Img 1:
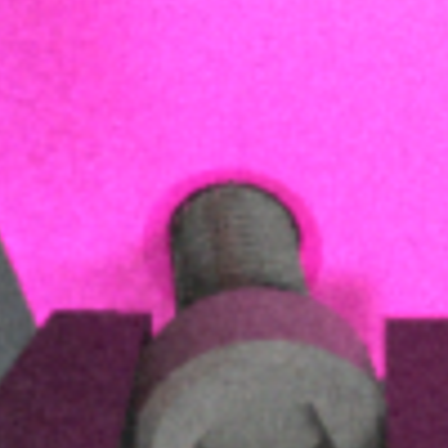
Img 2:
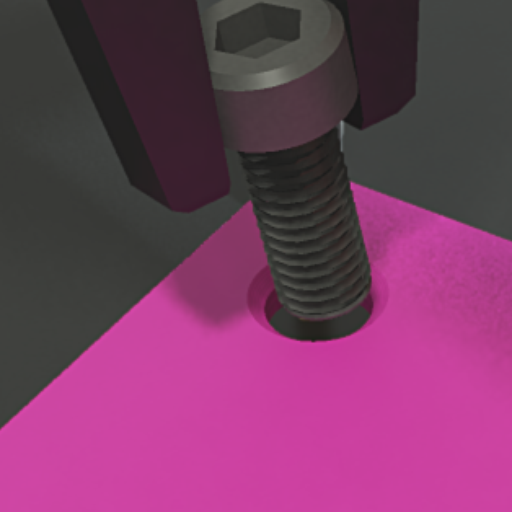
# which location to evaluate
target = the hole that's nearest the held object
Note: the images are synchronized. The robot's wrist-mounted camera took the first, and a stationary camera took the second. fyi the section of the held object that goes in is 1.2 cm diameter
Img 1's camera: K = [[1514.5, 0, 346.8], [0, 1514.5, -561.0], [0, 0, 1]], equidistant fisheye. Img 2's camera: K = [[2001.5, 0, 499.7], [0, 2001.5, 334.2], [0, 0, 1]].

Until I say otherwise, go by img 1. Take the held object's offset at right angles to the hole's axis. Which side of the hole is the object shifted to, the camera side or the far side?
The camera side, 2.0 mm.

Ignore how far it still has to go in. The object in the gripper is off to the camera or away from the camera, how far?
To the camera, 2.0 mm.

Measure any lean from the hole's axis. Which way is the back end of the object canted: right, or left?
It's canted right.

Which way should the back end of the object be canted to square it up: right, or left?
It should be canted left.

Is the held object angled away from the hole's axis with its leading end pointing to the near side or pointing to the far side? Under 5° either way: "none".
none
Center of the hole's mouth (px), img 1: [232, 250]
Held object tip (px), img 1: [232, 239]
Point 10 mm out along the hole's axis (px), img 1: [225, 288]
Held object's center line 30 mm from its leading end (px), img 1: [256, 395]
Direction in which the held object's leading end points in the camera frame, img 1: [-0.13, 0.09, 0.99]
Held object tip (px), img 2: [326, 289]
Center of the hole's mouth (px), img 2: [318, 294]
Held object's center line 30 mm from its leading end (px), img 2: [274, 93]
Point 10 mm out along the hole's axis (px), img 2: [313, 231]
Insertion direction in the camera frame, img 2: [-0.01, 0.74, 0.67]
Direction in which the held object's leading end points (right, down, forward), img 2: [0.13, 0.72, 0.68]
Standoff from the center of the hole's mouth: 2.2 mm
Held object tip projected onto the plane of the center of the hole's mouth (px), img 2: [327, 303]
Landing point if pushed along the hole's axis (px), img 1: [233, 231]

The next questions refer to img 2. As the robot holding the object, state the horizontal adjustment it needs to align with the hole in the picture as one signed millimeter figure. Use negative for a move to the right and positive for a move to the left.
+1.0 mm

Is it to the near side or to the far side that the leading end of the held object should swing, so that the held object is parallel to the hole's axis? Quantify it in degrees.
Near side, 1°
